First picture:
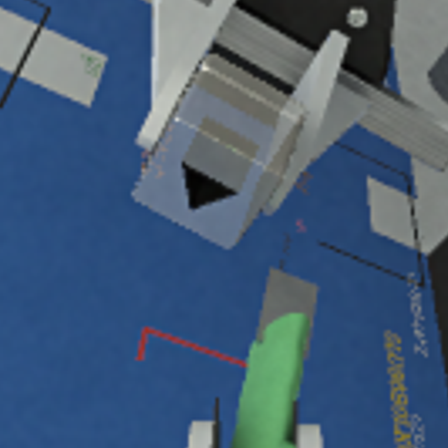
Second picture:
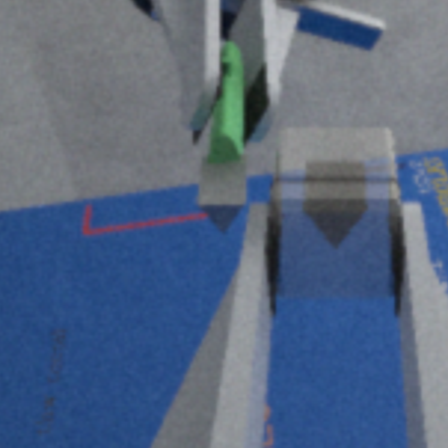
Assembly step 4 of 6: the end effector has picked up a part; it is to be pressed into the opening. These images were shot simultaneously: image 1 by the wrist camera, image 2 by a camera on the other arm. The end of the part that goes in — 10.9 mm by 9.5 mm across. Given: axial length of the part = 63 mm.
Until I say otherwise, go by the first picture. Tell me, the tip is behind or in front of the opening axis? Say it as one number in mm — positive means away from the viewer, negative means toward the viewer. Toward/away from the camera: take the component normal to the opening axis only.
17

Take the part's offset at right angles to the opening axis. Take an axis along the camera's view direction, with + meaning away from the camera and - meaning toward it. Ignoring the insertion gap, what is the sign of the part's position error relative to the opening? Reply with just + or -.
+

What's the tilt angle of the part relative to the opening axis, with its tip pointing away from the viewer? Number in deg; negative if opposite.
-1.3

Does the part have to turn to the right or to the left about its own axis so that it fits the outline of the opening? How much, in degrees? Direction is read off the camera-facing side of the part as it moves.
Right, 2.4°
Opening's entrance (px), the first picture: [203, 189]
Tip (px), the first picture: [288, 284]
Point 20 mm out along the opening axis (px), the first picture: [169, 262]
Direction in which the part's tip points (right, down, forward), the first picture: [0.16, -0.74, 0.66]
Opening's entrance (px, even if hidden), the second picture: [335, 174]
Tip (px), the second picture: [222, 214]
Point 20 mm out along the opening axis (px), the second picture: [335, 121]
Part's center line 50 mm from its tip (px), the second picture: [229, 95]
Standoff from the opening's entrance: 1 mm
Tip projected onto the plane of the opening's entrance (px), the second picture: [221, 217]
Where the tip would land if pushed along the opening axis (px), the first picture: [289, 281]
